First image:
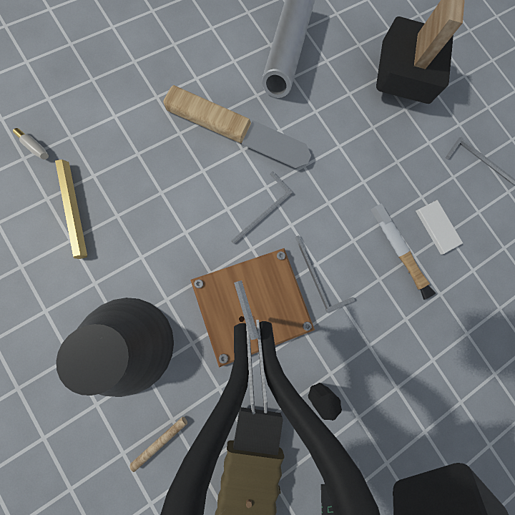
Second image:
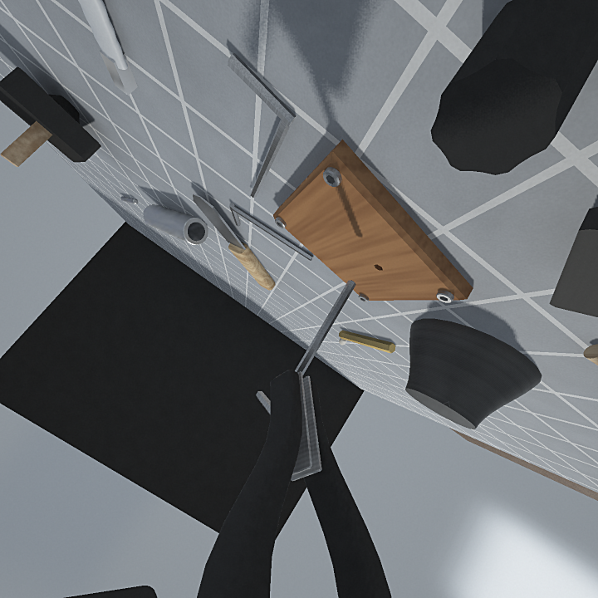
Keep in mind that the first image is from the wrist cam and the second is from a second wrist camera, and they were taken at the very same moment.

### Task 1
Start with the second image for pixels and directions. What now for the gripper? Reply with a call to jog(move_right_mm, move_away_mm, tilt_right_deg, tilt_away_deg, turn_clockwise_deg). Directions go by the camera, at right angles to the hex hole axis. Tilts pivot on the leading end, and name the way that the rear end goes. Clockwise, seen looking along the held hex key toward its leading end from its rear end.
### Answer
jog(6.3, 3.8, -3, -1, -3)
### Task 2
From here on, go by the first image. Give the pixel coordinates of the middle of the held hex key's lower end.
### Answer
[252, 318]
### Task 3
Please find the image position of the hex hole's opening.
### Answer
[241, 319]
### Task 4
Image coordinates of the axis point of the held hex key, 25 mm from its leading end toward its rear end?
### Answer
[252, 322]
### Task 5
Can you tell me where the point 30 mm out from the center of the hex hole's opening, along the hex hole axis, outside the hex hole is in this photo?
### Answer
[242, 323]
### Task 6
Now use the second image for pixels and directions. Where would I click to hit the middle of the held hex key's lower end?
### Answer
[352, 282]
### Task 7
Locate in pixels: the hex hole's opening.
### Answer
[378, 267]
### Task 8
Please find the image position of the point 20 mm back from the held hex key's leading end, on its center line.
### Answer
[330, 319]
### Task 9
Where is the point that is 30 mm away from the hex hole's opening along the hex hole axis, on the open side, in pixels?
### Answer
[345, 318]
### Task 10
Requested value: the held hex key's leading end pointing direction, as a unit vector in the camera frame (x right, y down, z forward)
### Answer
[0.52, -0.84, 0.17]
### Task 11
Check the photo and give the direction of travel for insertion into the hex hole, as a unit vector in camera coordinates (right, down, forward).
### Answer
[0.56, -0.81, 0.19]
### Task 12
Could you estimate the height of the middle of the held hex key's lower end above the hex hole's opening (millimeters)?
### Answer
14.6
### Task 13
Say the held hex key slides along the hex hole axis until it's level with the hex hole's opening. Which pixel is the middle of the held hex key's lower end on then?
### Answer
[368, 257]
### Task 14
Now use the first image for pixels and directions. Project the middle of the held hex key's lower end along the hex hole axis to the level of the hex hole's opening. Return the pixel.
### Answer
[251, 316]
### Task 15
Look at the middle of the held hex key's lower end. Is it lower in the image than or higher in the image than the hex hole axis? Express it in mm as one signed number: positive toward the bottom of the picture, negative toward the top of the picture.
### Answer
-1.9
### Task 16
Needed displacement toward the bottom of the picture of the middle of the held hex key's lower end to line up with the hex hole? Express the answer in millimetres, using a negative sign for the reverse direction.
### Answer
1.9
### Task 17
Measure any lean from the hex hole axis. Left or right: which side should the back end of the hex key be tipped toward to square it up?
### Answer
Right
